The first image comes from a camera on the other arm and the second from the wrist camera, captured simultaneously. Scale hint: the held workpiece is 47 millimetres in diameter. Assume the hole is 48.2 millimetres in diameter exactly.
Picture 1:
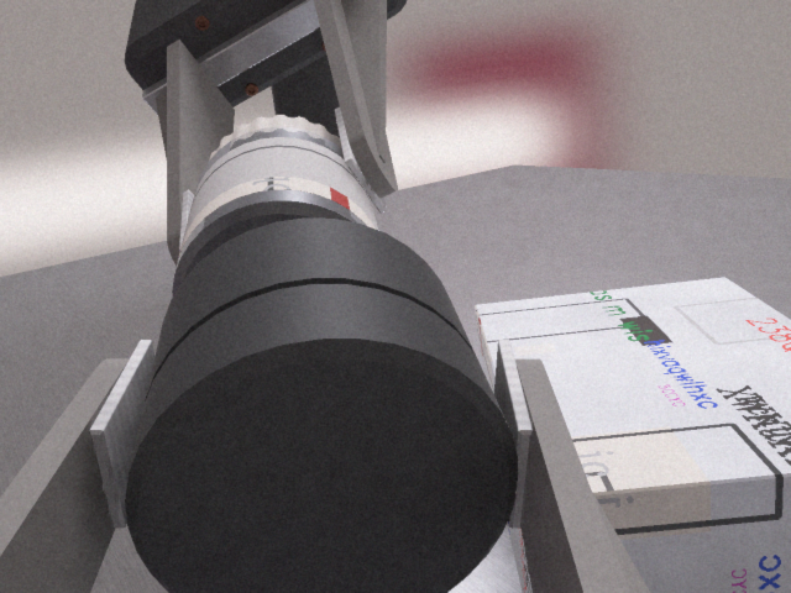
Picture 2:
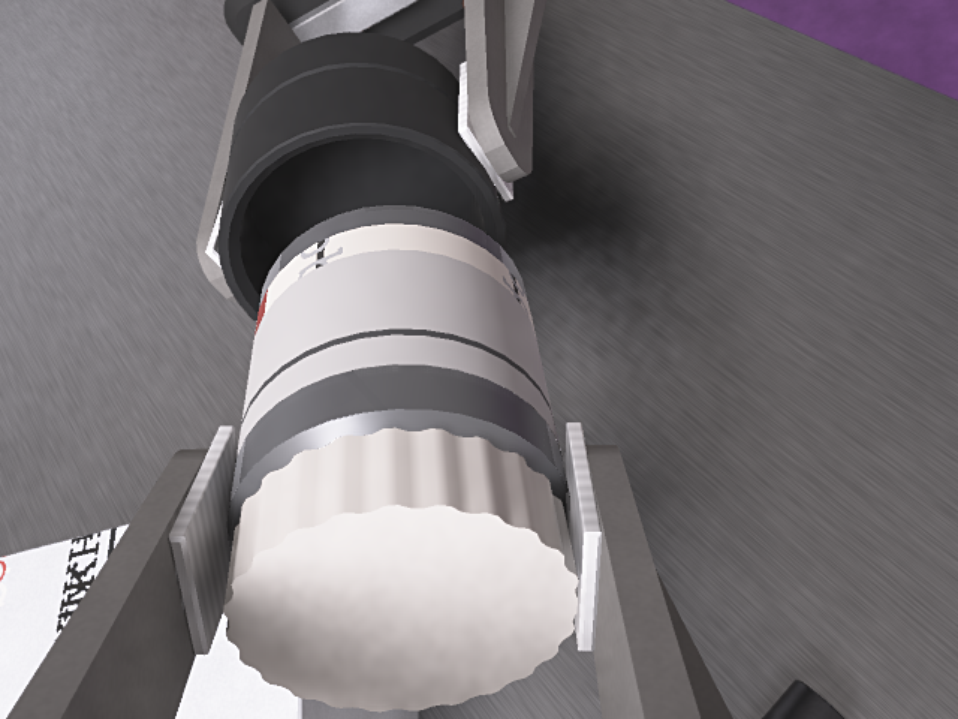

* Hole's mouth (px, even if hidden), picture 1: (313, 353)
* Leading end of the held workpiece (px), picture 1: (284, 305)
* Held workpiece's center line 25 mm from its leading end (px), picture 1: (284, 252)
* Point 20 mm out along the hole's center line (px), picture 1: (307, 303)
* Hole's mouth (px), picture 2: (365, 254)
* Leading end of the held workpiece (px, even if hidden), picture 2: (395, 313)
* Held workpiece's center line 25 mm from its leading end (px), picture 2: (398, 411)
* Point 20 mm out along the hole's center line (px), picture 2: (369, 319)
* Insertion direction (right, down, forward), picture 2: [-0.13, -0.66, 0.74]
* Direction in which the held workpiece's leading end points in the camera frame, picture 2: [-0.09, -0.65, 0.75]
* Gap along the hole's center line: 21.1 mm
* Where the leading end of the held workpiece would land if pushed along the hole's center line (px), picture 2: (388, 246)
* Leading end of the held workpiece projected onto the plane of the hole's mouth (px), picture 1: (287, 359)
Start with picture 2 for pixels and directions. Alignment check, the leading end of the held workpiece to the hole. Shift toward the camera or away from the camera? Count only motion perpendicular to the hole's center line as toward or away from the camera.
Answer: Away
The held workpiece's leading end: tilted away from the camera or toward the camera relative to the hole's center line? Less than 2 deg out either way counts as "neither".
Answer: neither
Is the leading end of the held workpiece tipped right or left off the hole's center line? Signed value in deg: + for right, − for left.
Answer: 2
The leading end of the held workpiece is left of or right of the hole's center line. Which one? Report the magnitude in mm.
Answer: 4.6 mm right
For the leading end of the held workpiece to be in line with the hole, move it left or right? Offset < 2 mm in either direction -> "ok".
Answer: Left
